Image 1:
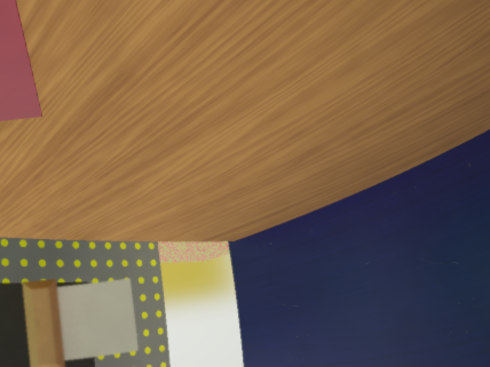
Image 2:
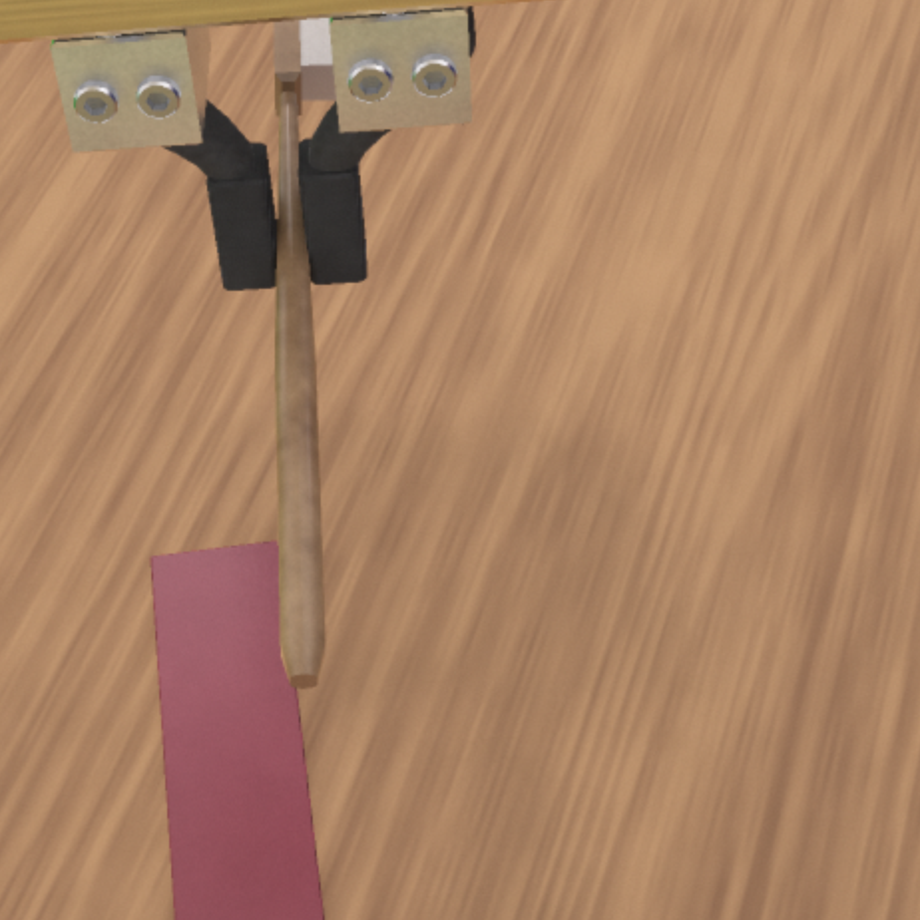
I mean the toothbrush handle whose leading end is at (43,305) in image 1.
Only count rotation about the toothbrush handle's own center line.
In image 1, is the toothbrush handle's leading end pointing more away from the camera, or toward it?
away

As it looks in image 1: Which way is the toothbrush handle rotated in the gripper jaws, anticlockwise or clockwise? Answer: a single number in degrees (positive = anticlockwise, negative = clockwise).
+5.2

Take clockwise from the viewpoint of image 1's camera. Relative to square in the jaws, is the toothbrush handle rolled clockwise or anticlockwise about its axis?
anticlockwise
